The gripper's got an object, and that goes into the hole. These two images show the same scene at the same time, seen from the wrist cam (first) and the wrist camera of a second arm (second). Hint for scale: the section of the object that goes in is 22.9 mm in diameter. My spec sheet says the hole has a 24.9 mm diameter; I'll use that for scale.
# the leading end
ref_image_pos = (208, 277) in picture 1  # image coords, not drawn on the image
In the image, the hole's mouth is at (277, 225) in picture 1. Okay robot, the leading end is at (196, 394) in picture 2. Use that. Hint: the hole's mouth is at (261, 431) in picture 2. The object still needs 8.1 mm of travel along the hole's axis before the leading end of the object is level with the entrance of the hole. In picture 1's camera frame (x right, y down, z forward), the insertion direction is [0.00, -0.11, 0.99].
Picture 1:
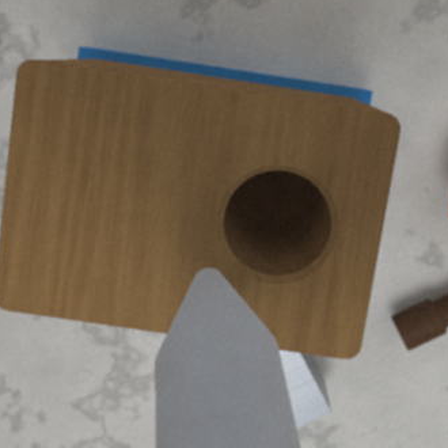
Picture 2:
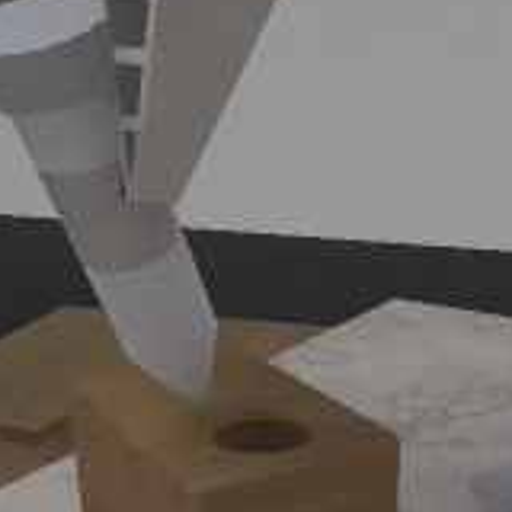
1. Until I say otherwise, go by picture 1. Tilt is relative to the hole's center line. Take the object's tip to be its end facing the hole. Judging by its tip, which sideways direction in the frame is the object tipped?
Left

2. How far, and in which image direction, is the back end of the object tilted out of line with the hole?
11° to the right

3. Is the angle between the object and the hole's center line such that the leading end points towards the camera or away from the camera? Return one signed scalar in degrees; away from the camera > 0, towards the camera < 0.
-24

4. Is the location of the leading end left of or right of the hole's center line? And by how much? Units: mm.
14.5 mm left

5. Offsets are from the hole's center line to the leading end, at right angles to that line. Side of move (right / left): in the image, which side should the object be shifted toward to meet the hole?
Right

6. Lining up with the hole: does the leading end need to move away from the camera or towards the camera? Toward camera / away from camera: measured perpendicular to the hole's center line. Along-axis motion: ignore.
towards

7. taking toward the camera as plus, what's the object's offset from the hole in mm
-10.2 mm

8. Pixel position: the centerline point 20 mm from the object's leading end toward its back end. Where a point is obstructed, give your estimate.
(217, 357)

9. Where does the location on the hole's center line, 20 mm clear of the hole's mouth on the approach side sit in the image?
(281, 255)

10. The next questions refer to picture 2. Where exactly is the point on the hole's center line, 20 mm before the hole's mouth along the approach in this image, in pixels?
(260, 358)

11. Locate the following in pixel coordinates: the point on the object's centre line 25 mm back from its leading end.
(164, 321)

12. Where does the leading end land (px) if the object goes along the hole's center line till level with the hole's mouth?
(198, 423)

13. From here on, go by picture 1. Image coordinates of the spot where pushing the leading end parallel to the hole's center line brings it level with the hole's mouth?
(211, 264)

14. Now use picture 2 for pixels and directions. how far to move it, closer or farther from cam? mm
closer, 7.3 mm

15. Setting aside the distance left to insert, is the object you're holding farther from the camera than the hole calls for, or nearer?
Farther

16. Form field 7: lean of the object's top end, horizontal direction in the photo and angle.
Left, 14°

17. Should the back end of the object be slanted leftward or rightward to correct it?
It should be slanted rightward.
